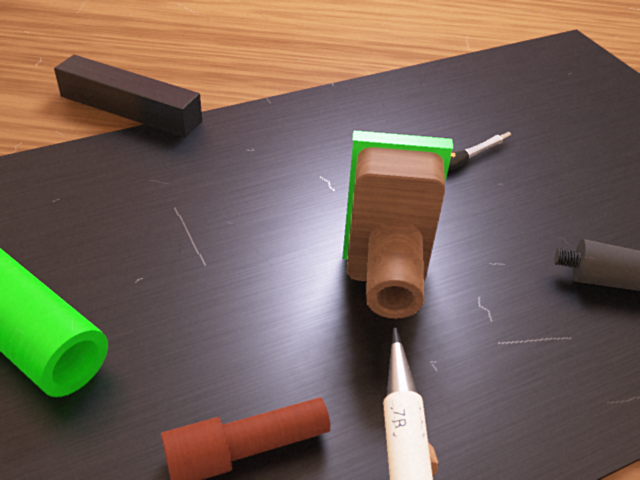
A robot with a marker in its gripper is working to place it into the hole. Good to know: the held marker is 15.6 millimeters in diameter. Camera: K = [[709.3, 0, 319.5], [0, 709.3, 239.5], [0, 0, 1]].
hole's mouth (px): (394, 300)
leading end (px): (395, 328)
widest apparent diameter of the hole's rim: 37 px
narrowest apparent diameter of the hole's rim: 24 px
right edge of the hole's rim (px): (413, 300)
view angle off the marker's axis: 53 degrees
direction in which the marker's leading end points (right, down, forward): [-0.01, -0.71, 0.70]
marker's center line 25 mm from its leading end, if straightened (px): (394, 376)
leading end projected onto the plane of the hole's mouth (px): (395, 288)
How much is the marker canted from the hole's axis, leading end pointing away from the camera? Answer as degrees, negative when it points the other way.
-1
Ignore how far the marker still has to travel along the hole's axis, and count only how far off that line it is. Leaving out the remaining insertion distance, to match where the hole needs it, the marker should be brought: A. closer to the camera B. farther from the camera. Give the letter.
B
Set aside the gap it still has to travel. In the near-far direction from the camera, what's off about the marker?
It's too near the camera.
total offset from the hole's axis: 8.5 mm
